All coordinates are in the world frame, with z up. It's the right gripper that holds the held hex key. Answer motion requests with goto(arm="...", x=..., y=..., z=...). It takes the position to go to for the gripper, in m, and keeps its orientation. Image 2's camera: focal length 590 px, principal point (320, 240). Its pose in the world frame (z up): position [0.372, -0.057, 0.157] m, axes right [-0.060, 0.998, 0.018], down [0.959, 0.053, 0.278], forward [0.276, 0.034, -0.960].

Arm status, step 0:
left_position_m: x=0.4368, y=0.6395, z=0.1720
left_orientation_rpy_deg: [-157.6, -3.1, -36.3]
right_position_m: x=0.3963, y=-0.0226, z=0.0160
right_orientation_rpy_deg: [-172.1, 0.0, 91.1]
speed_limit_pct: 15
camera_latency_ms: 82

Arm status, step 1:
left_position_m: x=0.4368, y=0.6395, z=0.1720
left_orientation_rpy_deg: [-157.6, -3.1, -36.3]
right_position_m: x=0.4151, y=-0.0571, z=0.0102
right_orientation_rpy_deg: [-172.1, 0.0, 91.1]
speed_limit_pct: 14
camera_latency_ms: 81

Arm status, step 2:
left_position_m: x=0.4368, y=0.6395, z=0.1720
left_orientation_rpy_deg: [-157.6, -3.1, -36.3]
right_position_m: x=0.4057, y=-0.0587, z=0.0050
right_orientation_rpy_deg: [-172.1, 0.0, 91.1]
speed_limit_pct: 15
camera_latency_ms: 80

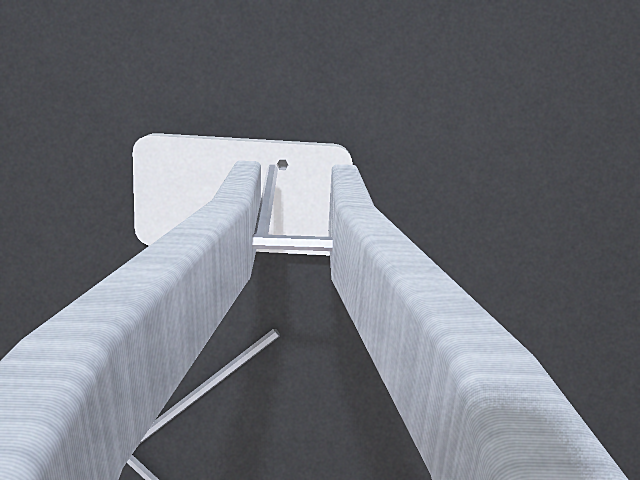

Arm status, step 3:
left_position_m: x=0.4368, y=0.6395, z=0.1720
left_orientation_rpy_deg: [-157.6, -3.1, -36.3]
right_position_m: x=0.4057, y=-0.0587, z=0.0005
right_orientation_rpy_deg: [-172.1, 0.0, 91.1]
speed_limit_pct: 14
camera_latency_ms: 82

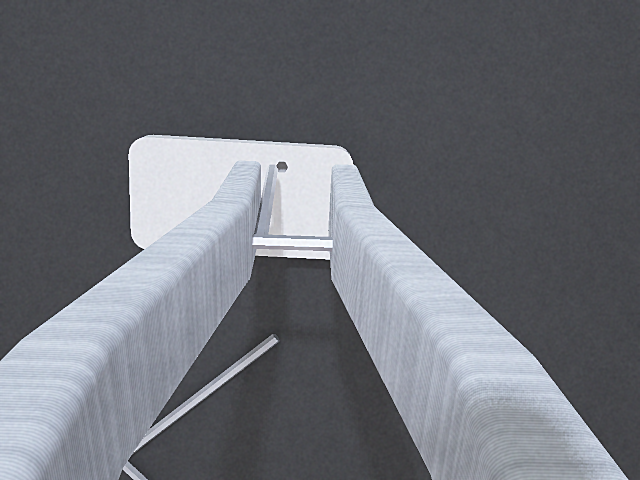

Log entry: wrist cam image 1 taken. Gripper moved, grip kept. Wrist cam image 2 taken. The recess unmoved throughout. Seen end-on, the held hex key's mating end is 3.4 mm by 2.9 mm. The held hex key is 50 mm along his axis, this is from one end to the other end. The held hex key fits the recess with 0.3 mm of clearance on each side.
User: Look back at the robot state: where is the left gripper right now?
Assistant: x=0.4368, y=0.6395, z=0.1720

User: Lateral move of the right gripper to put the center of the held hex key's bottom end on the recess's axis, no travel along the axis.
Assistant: goto(arm="right", x=0.4061, y=-0.0561, z=0.0005)
